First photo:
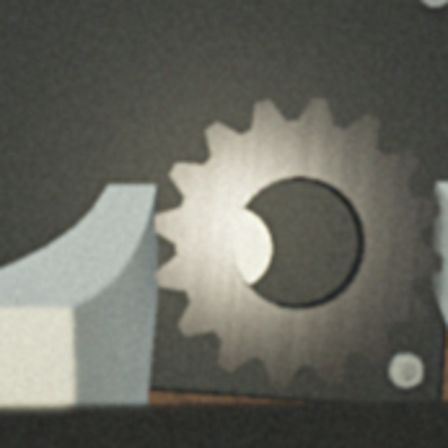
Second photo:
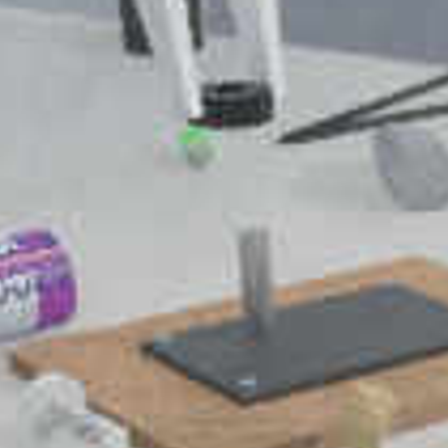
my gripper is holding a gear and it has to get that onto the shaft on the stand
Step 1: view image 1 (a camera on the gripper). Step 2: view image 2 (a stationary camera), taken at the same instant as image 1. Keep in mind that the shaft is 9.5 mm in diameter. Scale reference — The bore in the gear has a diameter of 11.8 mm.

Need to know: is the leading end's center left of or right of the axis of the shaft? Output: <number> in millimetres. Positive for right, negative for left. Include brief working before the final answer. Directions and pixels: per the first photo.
Leading end at (294, 241), shaft at (229, 248)
Gap along the axis ≈ 35.7 mm
Pushed straight on, it lands at (280, 235)
Its miss has a component of 50.8 px right
Scale that way ≈ 8.55 px/mm
Offset = 50.8 / 8.55 = 5.9 mm
Final answer: 5.9
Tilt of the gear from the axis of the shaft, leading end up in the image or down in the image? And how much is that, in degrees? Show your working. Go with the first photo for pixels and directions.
Leading end at (294, 241)
10 mm back along its center line: (299, 243)
If it were straight, that would be at (300, 243)
The difference has a component of 0.7 px up in the image
At about 11.38 px/mm, that's 0.7 / 11.38 = 0.1 mm
Its rear end leans asin(0.1 / 10) = 1° that way, so its leading end points down in the image
Final answer: down, 1°
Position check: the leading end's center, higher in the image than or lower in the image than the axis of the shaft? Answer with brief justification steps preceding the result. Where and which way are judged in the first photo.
Leading end at (294, 241), shaft at (229, 248)
Gap along the axis ≈ 35.7 mm
Pushed straight on, it lands at (280, 235)
Its miss has a component of 12.7 px up in the image
Scale that way ≈ 8.55 px/mm
Offset = 12.7 / 8.55 = 1.5 mm
Final answer: higher
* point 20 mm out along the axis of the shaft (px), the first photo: (230, 252)
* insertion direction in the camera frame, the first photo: [-0.03, 0.01, 1.00]
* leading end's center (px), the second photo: (230, 120)
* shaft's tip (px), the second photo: (252, 230)
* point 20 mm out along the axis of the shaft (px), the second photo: (248, 167)
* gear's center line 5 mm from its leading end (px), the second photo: (229, 103)
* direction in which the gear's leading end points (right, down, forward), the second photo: [0.02, 0.92, 0.39]
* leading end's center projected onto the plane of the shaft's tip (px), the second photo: (239, 235)
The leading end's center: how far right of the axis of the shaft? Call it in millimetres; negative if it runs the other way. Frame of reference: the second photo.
-4.2
